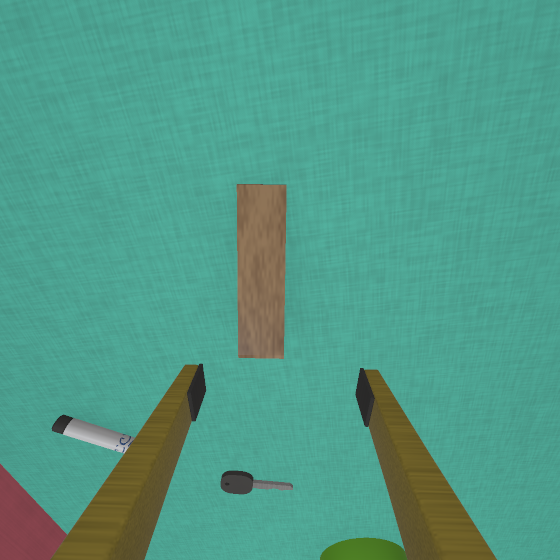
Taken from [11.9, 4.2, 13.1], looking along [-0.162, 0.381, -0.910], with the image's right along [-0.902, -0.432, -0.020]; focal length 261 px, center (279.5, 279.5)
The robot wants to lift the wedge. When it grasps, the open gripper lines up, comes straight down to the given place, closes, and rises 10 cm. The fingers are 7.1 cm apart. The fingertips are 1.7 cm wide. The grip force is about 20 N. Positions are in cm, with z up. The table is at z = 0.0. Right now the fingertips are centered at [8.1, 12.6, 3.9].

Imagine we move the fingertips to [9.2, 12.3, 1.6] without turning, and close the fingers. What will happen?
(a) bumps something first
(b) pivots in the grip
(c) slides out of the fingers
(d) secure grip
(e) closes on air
d

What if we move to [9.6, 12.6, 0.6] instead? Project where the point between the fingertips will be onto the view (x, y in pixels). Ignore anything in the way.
[258, 326]

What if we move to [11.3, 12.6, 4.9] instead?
[209, 370]

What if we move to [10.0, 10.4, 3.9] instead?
[262, 328]

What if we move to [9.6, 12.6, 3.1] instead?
[253, 355]

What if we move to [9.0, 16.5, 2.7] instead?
[236, 404]

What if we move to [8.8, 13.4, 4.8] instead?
[258, 401]
